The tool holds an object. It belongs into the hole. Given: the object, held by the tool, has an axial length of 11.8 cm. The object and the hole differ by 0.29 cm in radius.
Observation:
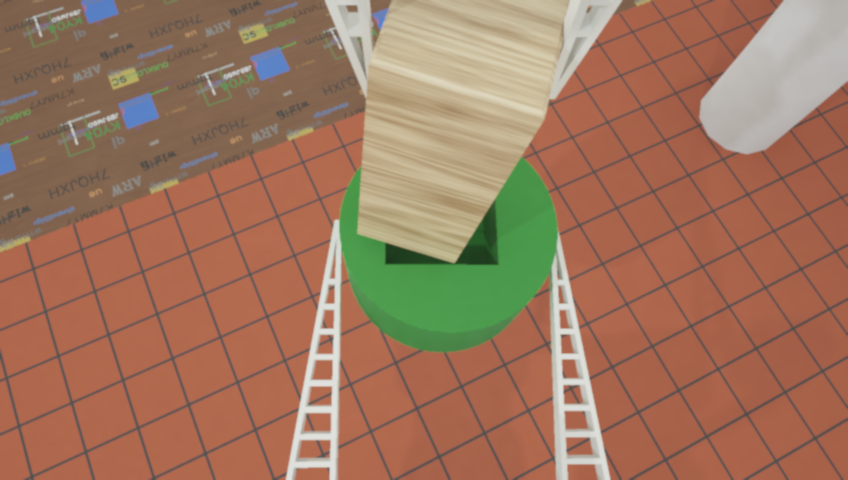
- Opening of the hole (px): x=440, y=211
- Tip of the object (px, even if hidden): x=419, y=204
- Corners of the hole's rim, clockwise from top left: x=386, y=161, x=493, y=162, x=498, y=264, x=384, y=264
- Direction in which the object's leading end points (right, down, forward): [-0.13, 0.31, 0.94]
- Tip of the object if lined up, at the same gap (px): x=441, y=209
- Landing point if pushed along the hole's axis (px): x=418, y=207
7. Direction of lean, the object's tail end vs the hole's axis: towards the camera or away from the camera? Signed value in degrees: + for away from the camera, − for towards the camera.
-1
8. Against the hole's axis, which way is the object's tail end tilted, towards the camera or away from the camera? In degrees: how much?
Towards, 1°
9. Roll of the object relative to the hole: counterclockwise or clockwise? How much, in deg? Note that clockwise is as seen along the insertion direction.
Clockwise, 16°
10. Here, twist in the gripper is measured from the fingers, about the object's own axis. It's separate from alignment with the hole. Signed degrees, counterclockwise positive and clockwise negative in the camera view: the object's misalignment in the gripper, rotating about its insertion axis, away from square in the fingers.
-16°
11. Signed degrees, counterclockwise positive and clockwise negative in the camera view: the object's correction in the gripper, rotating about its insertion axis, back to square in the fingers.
16°
